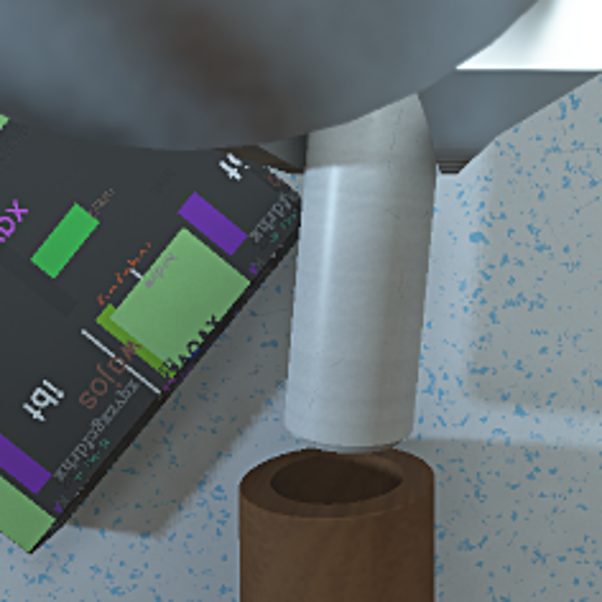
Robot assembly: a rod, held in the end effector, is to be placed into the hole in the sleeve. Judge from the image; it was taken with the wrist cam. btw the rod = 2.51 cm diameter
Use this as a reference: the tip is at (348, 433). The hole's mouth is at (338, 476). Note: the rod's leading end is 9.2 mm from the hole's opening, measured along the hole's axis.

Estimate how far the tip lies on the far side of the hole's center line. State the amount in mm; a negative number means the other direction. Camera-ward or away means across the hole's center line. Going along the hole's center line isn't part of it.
-1.7
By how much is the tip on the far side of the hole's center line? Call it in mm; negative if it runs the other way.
-1.7
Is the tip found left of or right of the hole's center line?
Right
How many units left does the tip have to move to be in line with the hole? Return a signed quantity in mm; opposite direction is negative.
2.0
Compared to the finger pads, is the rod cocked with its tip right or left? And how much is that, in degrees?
Left, 5°
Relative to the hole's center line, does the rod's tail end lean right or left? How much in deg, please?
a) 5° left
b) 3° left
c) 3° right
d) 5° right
d
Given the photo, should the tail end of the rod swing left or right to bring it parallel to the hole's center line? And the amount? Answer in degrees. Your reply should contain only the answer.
Left, 5°
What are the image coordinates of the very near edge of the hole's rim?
(338, 504)
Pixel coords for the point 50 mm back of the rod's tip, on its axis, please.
(371, 178)
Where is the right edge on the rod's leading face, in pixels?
(401, 435)
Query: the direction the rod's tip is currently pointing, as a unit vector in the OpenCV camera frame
[-0.09, 0.99, 0.05]
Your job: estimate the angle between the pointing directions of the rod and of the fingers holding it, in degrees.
76°
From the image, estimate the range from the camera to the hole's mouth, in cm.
16.4 cm
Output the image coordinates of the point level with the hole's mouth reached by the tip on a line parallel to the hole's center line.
(348, 479)
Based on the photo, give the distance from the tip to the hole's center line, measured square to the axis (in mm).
2.7 mm
